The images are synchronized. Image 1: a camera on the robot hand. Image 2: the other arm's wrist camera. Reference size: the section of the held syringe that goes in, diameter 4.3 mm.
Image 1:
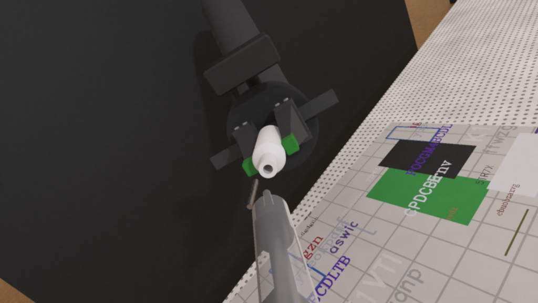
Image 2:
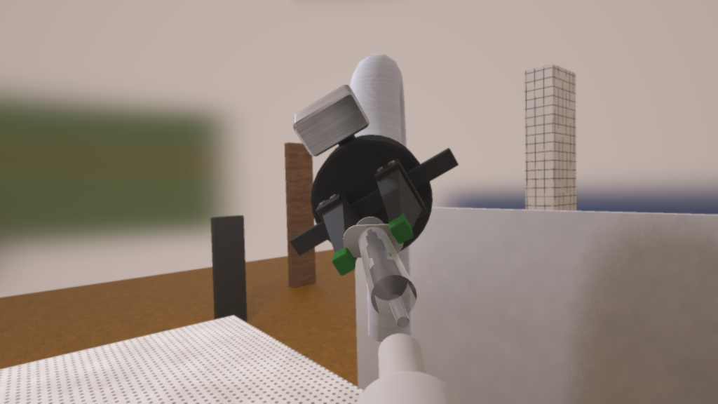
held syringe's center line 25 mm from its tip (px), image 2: (390, 287)
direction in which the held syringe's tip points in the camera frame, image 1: [-0.09, -0.29, 0.95]
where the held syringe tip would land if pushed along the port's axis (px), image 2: (410, 368)
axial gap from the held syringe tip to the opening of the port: 19.4 mm
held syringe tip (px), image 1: (266, 193)
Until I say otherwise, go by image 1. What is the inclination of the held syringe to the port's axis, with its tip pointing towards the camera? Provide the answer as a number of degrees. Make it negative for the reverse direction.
1
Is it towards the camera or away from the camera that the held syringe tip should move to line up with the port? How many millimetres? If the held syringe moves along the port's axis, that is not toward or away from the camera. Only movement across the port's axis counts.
4.9 mm towards
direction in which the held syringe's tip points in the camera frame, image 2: [0.06, 0.17, -0.98]
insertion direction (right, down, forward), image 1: [0.03, -0.26, 0.96]
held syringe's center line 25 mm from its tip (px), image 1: (272, 221)
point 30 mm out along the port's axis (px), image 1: (265, 192)
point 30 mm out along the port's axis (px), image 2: (392, 290)
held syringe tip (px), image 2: (403, 322)
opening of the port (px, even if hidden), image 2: (399, 352)
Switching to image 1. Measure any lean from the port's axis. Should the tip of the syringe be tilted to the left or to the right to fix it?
The tip should be tilted to the right.
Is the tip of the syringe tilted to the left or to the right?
The tip is tilted to the left.
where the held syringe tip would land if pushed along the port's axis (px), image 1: (267, 178)
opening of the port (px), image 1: (268, 169)
